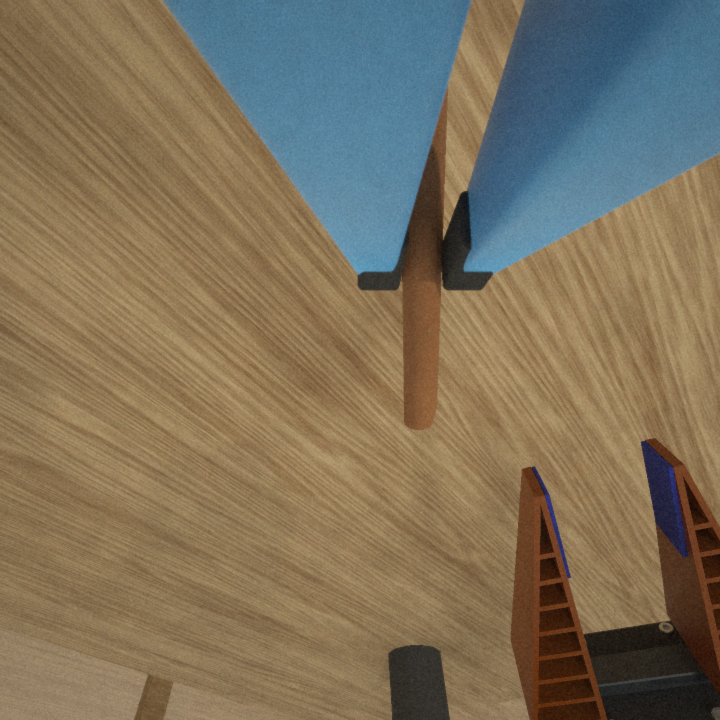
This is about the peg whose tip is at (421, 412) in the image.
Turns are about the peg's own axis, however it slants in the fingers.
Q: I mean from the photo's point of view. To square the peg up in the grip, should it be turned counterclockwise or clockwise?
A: Counterclockwise
